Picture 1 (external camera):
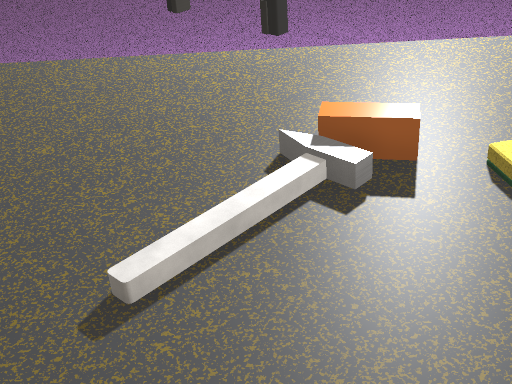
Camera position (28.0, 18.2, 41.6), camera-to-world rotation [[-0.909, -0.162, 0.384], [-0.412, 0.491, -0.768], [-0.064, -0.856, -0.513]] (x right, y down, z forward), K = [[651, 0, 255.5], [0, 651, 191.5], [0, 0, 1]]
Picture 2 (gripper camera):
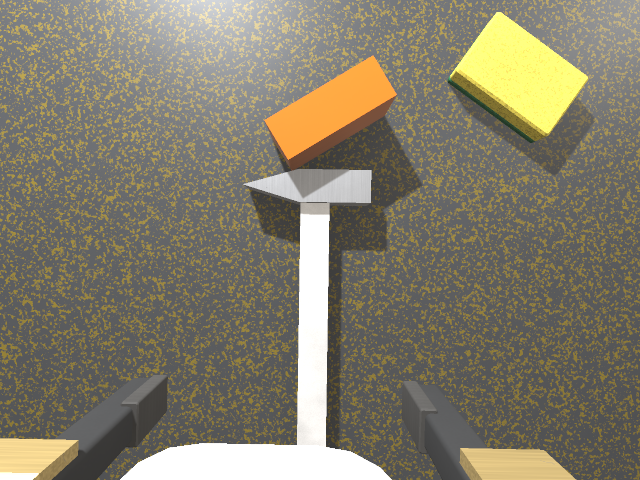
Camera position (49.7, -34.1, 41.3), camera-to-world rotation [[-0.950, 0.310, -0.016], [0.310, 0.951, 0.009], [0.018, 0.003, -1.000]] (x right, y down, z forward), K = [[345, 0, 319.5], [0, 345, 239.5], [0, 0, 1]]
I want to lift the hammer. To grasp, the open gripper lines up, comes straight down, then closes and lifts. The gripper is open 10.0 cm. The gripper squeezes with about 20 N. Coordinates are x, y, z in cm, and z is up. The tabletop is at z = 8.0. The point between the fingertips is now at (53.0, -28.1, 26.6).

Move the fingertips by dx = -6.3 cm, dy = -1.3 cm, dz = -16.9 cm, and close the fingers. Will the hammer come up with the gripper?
No.
